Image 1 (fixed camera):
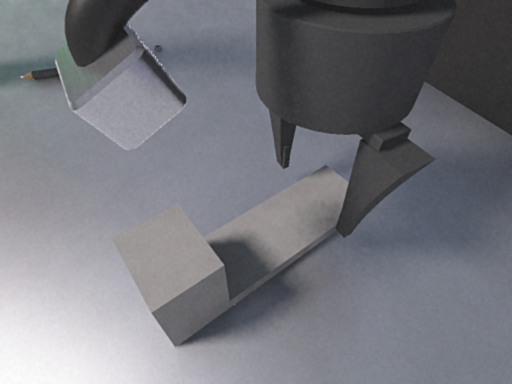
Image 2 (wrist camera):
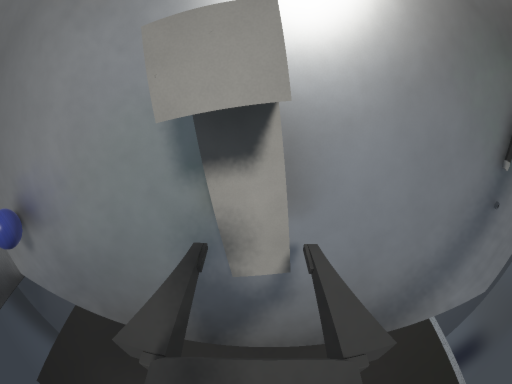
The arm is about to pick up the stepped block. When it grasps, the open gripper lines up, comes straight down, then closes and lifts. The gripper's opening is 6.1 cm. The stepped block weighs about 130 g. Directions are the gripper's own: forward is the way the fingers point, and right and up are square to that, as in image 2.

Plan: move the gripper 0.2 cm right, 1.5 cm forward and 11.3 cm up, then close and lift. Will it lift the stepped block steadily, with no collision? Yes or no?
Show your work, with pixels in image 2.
Open fingertips: [203, 54] and [317, 56]
Their height above the table: 0.6 cm
Way in: a finger hits the stepped block at [168, 37].
Answer: No
